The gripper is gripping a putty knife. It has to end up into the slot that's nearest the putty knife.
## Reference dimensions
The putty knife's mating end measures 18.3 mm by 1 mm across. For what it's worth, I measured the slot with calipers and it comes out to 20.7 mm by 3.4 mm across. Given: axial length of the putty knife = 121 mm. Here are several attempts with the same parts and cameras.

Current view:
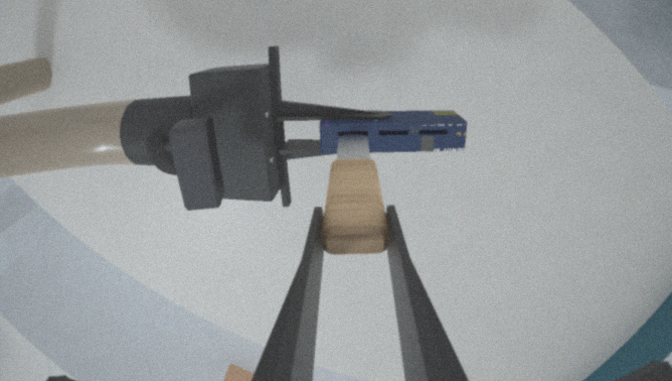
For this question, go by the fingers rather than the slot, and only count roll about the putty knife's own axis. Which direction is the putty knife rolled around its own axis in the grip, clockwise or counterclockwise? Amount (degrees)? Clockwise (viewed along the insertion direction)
0 degrees

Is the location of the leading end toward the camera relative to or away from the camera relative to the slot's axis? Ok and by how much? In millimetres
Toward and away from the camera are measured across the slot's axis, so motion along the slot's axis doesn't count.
0.0 mm

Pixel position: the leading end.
(352, 134)

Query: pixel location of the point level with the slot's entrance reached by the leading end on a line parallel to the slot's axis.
(352, 133)

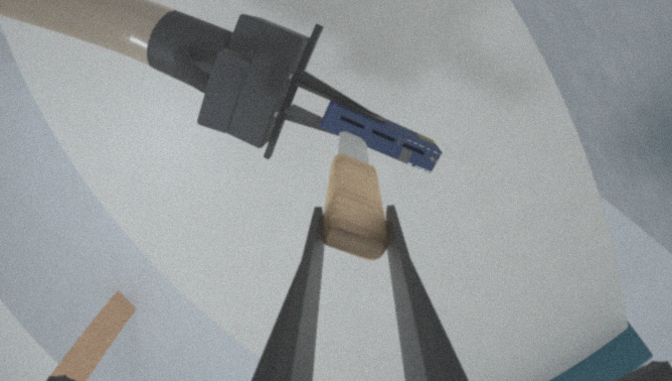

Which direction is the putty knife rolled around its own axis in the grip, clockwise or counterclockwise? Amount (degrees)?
Clockwise, 26 degrees

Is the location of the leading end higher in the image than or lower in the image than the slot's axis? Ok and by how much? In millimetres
Higher, 3.3 mm

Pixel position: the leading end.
(352, 134)

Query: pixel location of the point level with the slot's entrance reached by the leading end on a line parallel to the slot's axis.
(352, 118)
